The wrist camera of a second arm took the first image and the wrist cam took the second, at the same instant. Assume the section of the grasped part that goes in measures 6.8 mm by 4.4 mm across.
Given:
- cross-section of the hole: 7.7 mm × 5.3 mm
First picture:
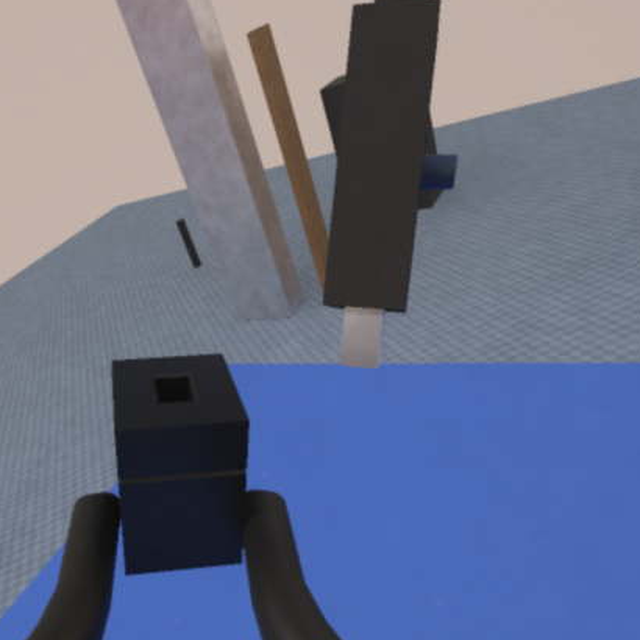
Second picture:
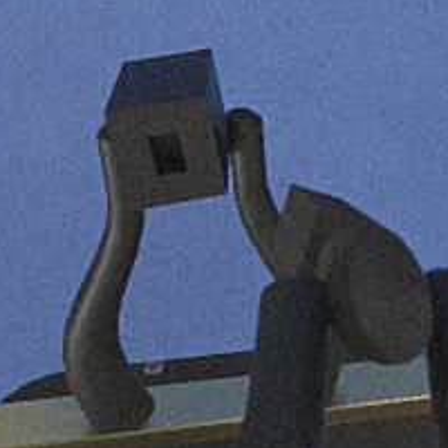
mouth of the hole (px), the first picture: (174, 387)
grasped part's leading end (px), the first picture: (360, 365)
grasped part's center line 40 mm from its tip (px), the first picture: (396, 32)
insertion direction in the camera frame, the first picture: [0.01, 0.88, 0.48]
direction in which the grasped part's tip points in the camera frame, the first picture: [-0.08, 0.99, 0.10]
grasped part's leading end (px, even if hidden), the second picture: (301, 216)
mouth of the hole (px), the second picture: (167, 155)
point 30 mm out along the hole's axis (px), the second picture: (150, 242)
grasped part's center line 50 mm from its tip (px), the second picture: (349, 266)
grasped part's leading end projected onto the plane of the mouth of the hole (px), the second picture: (298, 193)
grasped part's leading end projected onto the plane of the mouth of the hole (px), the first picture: (351, 423)
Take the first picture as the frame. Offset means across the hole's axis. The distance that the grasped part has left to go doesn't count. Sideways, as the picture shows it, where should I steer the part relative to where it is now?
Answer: Further left
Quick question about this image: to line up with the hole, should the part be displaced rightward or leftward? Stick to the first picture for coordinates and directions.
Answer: It should be displaced leftward.
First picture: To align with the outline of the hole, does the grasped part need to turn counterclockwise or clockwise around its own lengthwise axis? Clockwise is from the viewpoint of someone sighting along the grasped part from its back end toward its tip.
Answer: counterclockwise
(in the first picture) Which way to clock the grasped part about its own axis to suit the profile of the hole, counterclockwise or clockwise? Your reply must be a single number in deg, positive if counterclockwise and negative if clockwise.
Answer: 29
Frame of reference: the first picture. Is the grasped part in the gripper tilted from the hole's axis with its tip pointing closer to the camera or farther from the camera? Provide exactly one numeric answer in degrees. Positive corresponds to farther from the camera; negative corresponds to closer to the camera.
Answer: -23
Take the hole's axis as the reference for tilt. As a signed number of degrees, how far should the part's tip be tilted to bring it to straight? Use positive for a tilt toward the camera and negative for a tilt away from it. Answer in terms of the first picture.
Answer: -23°
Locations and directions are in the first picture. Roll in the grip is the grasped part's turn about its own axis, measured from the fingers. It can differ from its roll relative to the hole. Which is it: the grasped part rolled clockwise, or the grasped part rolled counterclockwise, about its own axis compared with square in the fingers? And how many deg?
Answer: clockwise, 20°
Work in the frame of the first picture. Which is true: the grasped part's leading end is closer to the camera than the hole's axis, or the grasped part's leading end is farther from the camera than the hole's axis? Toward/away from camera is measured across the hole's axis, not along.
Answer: closer
